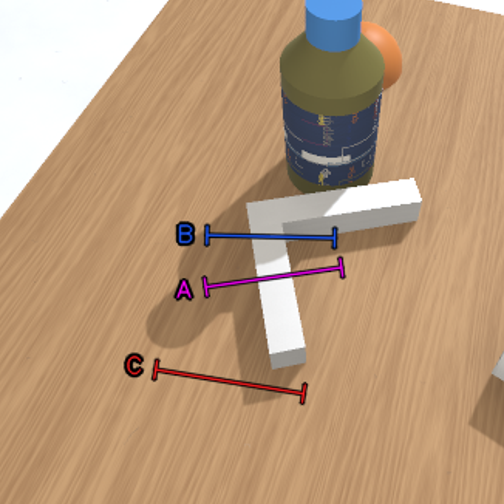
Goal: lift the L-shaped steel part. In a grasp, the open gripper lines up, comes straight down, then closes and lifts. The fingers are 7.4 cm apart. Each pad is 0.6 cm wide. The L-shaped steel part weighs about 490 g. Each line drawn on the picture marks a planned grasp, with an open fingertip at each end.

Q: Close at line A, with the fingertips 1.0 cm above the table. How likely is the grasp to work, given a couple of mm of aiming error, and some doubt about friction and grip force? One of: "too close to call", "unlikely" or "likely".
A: likely
